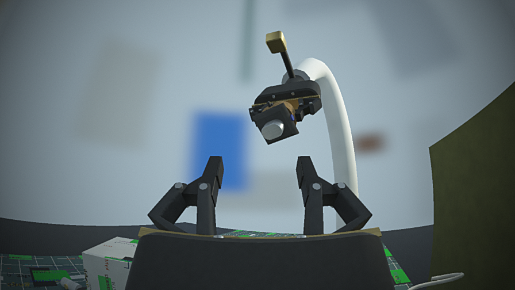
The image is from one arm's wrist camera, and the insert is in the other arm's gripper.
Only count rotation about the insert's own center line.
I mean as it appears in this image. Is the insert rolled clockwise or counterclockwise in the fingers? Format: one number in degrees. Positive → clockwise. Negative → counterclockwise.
-15
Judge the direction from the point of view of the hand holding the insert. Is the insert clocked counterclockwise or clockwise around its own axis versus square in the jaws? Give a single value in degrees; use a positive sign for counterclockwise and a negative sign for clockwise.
-15
